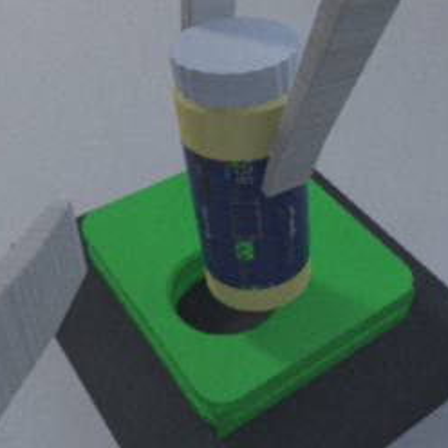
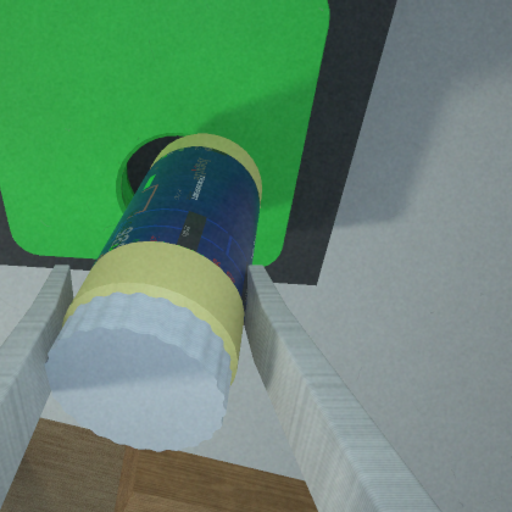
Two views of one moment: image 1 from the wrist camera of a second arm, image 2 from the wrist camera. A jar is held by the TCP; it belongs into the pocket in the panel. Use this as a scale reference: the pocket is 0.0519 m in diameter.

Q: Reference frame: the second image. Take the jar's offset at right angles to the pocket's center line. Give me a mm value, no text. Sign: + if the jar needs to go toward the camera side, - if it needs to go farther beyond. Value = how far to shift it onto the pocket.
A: -11.4

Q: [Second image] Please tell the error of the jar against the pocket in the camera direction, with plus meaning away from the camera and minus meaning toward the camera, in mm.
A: -11.4 mm

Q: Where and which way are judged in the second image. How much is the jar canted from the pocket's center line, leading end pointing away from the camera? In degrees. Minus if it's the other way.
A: -0.7

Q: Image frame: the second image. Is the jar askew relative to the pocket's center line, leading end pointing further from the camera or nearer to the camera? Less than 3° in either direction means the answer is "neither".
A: neither

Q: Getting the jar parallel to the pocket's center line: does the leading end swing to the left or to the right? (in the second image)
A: Left

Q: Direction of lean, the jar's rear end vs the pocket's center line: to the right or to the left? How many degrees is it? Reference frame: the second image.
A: Left, 7.3°
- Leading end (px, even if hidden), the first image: [259, 275]
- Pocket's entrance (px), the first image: [225, 287]
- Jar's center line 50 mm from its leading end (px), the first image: [249, 187]
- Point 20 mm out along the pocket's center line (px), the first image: [223, 260]
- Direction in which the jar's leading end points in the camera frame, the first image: [0.03, 0.74, 0.67]
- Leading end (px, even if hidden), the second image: [204, 188]
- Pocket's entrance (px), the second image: [176, 193]
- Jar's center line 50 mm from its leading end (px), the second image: [181, 255]
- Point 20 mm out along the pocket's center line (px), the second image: [172, 215]
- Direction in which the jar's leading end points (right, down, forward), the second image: [0.23, -0.63, 0.74]
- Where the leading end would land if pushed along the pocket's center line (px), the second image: [205, 173]
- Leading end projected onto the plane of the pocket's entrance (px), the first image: [259, 294]

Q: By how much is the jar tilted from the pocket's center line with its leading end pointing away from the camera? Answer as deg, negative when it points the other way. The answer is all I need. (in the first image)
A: -6.1
